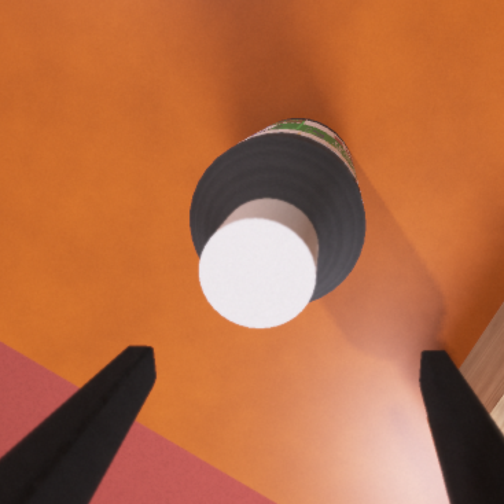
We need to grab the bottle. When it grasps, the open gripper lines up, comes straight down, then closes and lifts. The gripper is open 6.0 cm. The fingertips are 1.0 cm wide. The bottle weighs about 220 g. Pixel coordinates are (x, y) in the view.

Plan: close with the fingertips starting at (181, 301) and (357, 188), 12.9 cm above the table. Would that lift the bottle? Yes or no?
Yes
